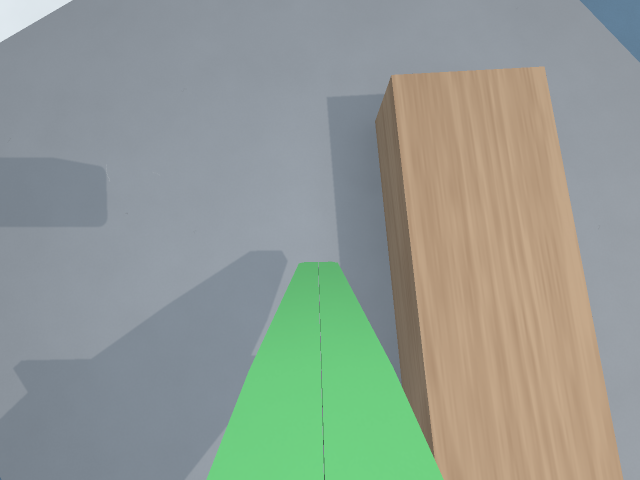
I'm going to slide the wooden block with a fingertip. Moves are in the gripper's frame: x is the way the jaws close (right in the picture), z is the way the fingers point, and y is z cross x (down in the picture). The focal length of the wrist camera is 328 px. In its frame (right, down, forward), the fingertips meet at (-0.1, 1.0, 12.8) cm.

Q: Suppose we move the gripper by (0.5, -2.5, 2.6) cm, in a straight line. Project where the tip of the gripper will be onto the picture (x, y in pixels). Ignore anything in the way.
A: (329, 177)

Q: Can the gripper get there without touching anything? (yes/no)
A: yes

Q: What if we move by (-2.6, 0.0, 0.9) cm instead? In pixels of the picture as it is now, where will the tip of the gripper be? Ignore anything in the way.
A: (254, 253)

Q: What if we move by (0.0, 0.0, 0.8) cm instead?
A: (317, 252)
